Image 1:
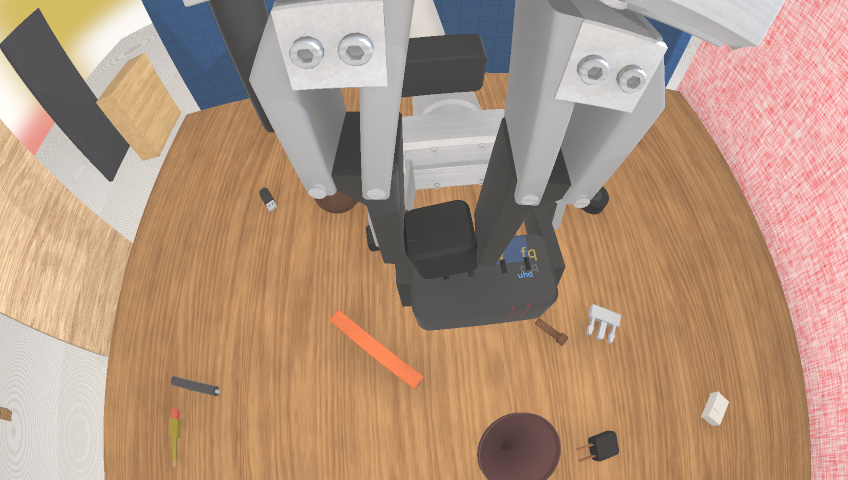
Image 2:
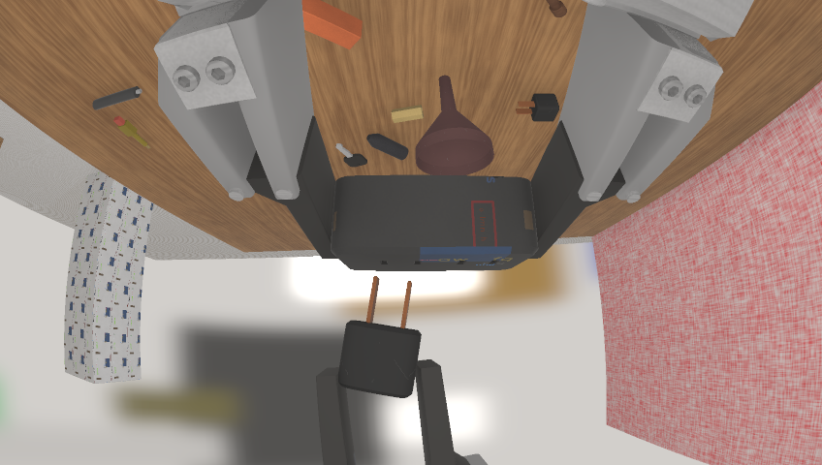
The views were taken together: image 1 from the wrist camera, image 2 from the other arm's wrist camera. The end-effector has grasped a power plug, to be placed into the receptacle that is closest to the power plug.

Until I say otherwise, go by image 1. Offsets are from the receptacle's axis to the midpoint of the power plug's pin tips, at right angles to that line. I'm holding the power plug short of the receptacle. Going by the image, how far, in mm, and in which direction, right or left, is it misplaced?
2.7 mm, left
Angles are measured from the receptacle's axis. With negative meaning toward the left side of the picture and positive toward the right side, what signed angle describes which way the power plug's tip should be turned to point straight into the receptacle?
-8°
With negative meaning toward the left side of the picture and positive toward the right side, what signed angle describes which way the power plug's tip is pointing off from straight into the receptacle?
+8°
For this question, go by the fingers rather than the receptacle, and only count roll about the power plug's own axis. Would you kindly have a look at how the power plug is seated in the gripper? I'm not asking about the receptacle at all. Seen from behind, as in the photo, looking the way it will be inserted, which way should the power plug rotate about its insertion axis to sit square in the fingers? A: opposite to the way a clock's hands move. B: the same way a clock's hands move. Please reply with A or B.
B
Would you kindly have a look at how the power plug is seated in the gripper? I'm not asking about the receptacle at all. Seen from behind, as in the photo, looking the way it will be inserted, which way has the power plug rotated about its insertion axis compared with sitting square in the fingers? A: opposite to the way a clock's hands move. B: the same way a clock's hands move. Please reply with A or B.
A
